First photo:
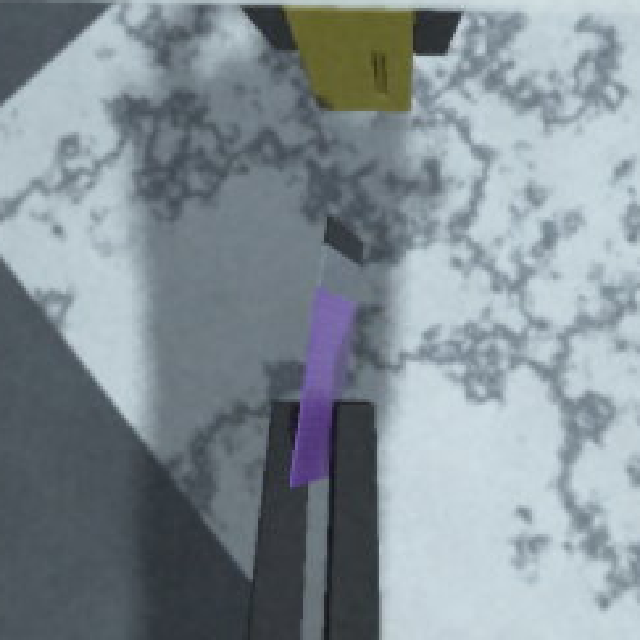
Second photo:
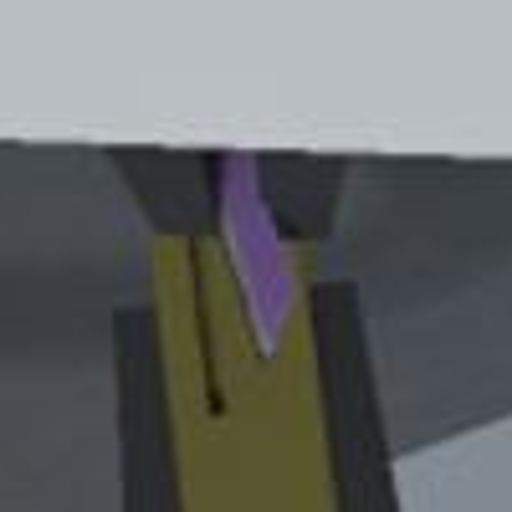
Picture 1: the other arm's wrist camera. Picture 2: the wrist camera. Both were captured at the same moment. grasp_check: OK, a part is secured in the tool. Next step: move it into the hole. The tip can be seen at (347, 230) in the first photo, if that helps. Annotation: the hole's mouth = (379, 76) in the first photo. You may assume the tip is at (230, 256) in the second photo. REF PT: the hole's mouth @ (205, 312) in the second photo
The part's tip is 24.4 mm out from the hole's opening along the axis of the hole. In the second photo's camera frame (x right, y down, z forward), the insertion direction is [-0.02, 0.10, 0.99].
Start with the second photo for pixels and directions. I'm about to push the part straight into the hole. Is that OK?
No. Swing the part's back end 6° left, pivoting on its tip. Turn it 10° clockwise, as seen from its back end. Shift the part 4.1 mm left and 0.6 mm down in the image. Then guide it straight in.
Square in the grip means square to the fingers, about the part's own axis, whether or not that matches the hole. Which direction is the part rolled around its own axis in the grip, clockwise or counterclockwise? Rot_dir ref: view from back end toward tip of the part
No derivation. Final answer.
counterclockwise
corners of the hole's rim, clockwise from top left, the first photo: (371, 52), (383, 52), (386, 96), (376, 96)
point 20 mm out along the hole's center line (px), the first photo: (375, 202)
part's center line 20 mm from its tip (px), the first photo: (328, 365)
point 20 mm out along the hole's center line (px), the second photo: (190, 273)
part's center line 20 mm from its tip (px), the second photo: (240, 209)
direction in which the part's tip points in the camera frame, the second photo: [-0.12, 0.08, 0.99]
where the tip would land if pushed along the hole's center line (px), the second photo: (242, 307)
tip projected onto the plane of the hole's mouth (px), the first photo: (353, 75)
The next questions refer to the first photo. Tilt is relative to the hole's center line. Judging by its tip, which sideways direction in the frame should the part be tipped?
Left
